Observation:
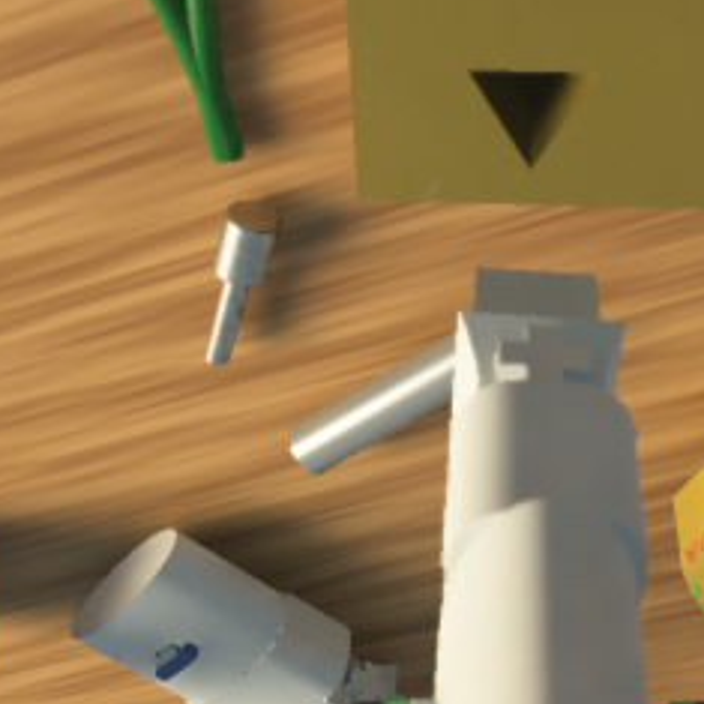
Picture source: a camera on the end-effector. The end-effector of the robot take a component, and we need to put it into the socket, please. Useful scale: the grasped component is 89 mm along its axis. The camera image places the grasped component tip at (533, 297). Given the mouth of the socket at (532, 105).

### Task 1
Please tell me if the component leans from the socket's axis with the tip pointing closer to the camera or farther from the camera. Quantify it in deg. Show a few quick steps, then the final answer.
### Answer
If it were straight, the component would be seen about 37° from end-on
It's seen about 36° from end-on
Its back end leans 37 - 36 = 1° closer to the camera, so its tip points farther from the camera
So: 1 degree farther

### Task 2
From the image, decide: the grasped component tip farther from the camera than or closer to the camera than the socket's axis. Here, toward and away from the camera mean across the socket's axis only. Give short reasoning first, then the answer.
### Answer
Tip at (533, 297), socket at (532, 105)
Gap along the axis ≈ 27.0 mm
Pushed straight in, it lands at (533, 193)
Its miss has a component of 88.2 px farther from the camera
Scale that way ≈ 5.62 px/mm
Offset = 88.2 / 5.62 = 15.7 mm
So: Farther

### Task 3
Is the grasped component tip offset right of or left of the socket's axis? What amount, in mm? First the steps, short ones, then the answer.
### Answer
Tip at (533, 297), socket at (532, 105)
Gap along the axis ≈ 27.0 mm
Pushed straight in, it lands at (533, 193)
Its miss has a component of 2.0 px right
Scale that way ≈ 6.49 px/mm
Offset = 2.0 / 6.49 = 0.3 mm
So: 0.3 mm right

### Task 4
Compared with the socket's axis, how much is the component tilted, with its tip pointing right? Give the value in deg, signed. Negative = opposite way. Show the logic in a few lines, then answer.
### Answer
Tip at (533, 297)
50 mm back along its center line: (536, 576)
If it were straight, that would be at (532, 580)
The difference has a component of 4.8 px right
At about 9.39 px/mm, that's 4.8 / 9.39 = 0.5 mm
Its back end leans asin(0.5 / 50) = 1° that way, so its tip points left
So: -1

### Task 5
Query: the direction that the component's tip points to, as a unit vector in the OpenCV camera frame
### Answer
[-0.01, -0.56, 0.83]

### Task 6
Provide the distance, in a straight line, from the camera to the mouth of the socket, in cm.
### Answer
18.9 cm

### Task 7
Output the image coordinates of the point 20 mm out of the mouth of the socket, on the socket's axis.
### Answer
(531, 175)

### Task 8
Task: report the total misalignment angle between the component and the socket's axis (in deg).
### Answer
1
